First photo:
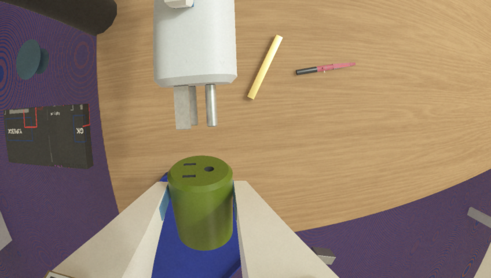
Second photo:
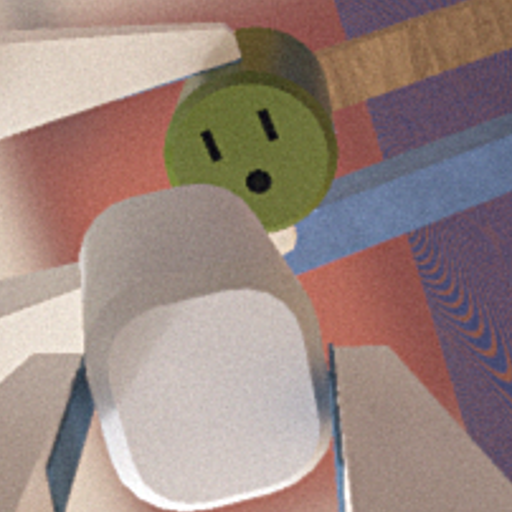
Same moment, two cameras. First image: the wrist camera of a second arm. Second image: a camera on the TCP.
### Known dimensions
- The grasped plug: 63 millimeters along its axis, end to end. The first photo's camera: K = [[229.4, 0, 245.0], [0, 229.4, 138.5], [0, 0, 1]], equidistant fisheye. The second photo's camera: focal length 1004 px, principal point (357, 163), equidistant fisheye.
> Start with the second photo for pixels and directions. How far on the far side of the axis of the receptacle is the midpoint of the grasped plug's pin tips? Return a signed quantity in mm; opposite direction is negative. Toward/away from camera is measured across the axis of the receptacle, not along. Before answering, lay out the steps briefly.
The second photo: tip at (167, 250), receptacle at (248, 157)
The first photo: tip at (199, 126), receptacle at (198, 169)
Let g be the gap along the axis, d the offset away from the second photo's camera, and s the offset to the right in the second photo
s ≈ -12.2 mm
In the second photo it looks 18.7 mm out along the axis: 0.33 g + 0.94 d + 0.08 s = 18.7
In the first photo it looks 18.4 mm out along the axis: 0.86 g - 0.29 d + 0.43 s = 18.4
Solving: g = 30.9 mm, d = 10.1 mm
Answer: +10.1
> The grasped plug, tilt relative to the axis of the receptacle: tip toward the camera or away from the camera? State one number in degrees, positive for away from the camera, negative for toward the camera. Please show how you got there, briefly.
Tip at (167, 250)
50 mm back along its center line: (202, 360)
If it were straight, that would be at (131, 397)
The difference has a component of 44.4 px toward the camera
At about 6.03 px/mm, that's 44.4 / 6.03 = 7.4 mm
Its back end leans asin(7.4 / 50) = 9° that way, so its tip points away from the camera
Answer: +9
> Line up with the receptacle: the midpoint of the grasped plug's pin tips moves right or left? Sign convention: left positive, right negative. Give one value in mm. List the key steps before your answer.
Tip at (167, 250), receptacle at (248, 157)
Gap along the axis ≈ 31.1 mm
Pushed straight in, it lands at (183, 190)
Its miss has a component of 57.6 px left
Scale that way ≈ 4.73 px/mm
Offset = 57.6 / 4.73 = 12.2 mm
Answer: -12.2
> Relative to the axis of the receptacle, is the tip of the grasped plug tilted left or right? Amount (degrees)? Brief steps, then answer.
Tip at (167, 250)
50 mm back along its center line: (202, 360)
If it were straight, that would be at (131, 397)
The difference has a component of 64.3 px right
At about 7.22 px/mm, that's 64.3 / 7.22 = 8.9 mm
Its back end leans asin(8.9 / 50) = 10° that way, so its tip points left
Answer: Left, 10 deg
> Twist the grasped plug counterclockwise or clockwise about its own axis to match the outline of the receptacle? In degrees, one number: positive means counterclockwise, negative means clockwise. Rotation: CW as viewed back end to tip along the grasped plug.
+12
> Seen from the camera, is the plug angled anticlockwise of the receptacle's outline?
No
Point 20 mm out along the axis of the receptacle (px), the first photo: (196, 136)
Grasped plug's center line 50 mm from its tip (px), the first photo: (195, 14)
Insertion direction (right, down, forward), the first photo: [-0.03, 0.91, 0.40]
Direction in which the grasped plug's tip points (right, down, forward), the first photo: [0.04, 0.98, 0.19]
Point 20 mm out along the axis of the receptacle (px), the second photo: (244, 191)
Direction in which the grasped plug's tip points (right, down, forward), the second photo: [-0.27, -0.22, 0.94]
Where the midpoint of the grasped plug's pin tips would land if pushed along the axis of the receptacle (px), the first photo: (202, 185)
